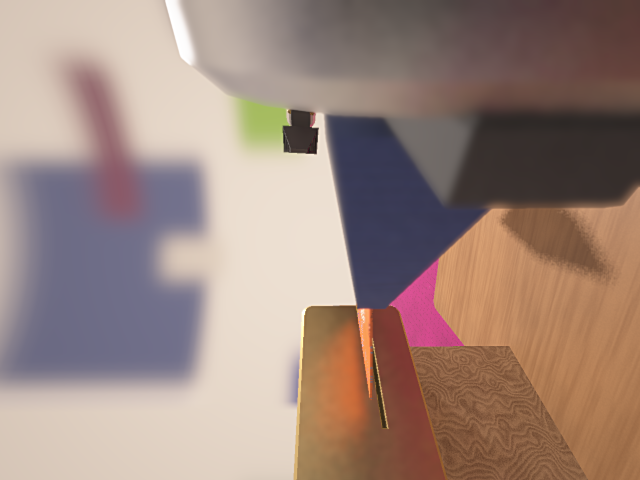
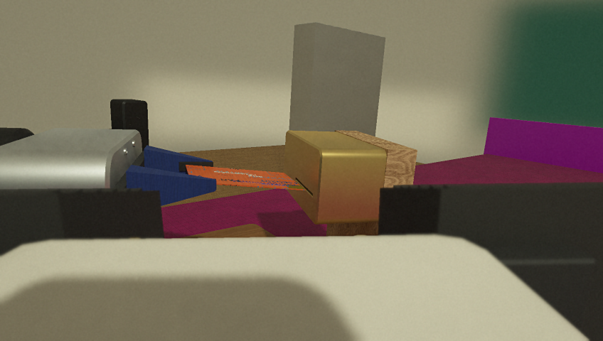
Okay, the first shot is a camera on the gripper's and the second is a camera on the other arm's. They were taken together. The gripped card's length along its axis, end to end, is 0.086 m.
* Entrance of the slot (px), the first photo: [374, 365]
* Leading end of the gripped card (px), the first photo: [362, 345]
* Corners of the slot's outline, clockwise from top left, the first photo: [365, 321], [368, 321], [386, 426], [382, 426]
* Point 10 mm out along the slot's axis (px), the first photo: [377, 356]
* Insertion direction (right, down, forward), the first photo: [0.00, 0.77, 0.63]
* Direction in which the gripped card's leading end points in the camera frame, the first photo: [0.11, 0.83, 0.55]
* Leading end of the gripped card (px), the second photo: [294, 180]
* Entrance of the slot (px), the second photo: [303, 186]
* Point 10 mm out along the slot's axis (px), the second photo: [292, 186]
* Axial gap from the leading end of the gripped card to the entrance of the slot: 10.4 mm
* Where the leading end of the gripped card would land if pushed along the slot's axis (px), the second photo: [305, 180]
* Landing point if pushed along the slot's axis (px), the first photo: [360, 355]
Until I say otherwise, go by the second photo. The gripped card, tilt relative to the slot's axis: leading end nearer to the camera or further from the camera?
Further
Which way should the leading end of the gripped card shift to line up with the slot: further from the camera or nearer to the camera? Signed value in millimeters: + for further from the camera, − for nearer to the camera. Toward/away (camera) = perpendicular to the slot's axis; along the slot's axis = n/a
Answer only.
+7.4
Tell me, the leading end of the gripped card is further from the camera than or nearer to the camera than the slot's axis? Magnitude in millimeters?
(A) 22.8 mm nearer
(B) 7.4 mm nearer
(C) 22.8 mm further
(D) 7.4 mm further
B
